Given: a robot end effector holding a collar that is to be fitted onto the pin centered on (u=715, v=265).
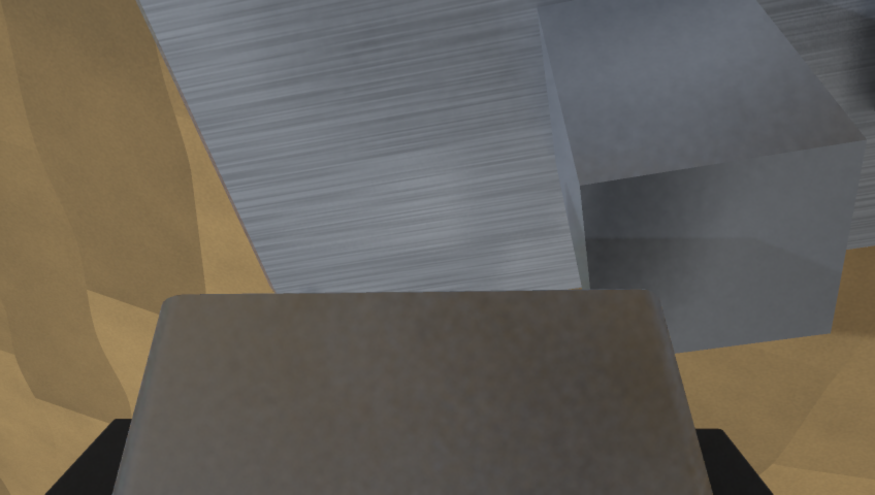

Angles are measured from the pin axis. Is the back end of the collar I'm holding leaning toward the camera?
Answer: No.

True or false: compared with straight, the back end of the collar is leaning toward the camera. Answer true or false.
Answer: false

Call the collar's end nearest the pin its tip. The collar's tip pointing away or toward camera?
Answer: toward

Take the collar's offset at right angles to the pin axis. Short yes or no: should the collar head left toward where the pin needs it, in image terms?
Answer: No

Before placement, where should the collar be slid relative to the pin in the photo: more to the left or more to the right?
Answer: It should be slid more to the right.

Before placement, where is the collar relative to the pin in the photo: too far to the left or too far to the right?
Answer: It's too far to the left.

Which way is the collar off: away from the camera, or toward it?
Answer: away

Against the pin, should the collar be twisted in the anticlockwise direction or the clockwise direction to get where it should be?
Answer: anticlockwise

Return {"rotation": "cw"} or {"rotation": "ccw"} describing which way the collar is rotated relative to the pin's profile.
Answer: {"rotation": "cw"}
